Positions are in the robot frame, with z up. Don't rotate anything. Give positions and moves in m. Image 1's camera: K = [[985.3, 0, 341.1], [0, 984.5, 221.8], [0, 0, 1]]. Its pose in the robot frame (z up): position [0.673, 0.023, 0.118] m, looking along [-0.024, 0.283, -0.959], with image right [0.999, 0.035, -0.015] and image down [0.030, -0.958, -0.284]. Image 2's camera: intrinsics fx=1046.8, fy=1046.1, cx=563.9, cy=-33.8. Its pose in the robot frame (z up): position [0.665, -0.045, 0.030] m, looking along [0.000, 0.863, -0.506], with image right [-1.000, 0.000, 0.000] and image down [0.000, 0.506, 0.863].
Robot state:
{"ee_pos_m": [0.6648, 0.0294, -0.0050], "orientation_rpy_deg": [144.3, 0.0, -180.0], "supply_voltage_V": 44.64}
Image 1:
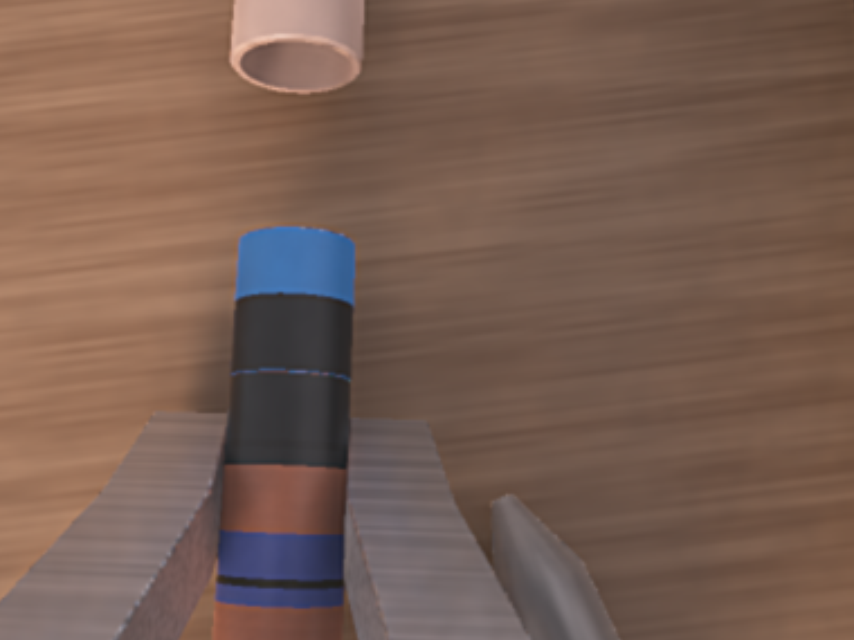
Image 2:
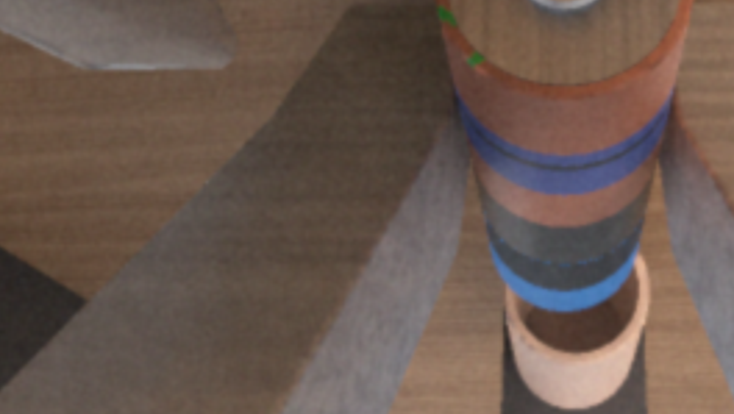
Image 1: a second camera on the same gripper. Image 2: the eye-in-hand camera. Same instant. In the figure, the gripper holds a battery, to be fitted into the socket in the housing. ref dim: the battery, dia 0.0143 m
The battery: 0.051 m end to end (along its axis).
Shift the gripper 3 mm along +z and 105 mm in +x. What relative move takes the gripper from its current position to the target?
[0.1050, 0.0000, 0.0030]
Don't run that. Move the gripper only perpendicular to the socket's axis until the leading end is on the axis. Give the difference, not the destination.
[-0.0014, 0.0000, -0.0008]
